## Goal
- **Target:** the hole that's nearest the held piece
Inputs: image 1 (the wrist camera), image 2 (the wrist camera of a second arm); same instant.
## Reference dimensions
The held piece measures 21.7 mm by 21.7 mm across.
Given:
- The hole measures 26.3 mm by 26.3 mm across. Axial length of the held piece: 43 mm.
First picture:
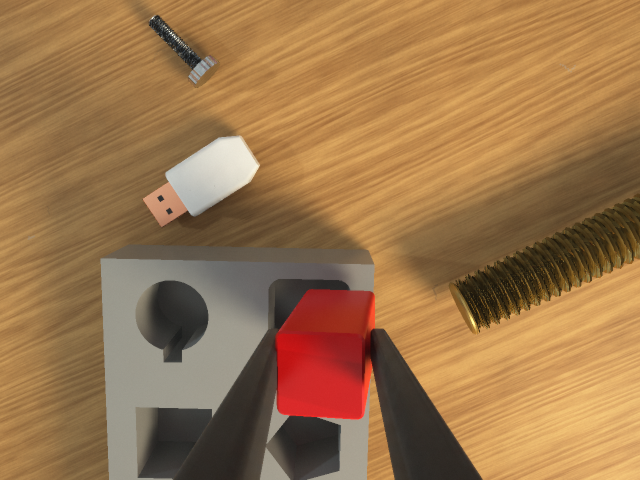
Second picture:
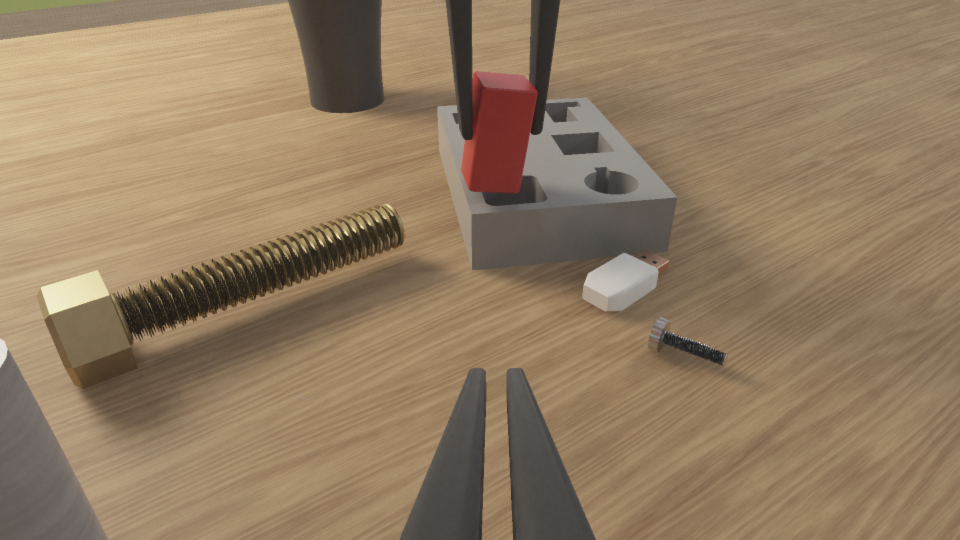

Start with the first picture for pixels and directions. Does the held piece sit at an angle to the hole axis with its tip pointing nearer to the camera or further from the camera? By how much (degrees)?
0°
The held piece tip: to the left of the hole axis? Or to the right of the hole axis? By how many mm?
right, 10 mm
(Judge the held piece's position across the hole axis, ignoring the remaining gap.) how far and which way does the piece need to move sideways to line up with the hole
10 mm left
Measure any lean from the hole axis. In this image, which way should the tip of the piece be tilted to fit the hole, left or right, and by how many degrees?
Left, 8 degrees
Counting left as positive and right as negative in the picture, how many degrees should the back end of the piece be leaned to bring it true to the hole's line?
-8°
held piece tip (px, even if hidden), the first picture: [340, 323]
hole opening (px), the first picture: [309, 319]
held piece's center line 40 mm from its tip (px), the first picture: [321, 371]
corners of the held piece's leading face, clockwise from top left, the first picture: [307, 290], [373, 292], [372, 356], [308, 353]
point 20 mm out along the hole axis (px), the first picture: [307, 339]
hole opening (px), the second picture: [512, 189]
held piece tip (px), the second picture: [489, 181]
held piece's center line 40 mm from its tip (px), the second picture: [504, 88]
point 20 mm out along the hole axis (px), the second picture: [513, 146]
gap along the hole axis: 5 mm
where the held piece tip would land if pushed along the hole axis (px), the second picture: [489, 192]
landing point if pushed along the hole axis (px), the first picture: [339, 318]
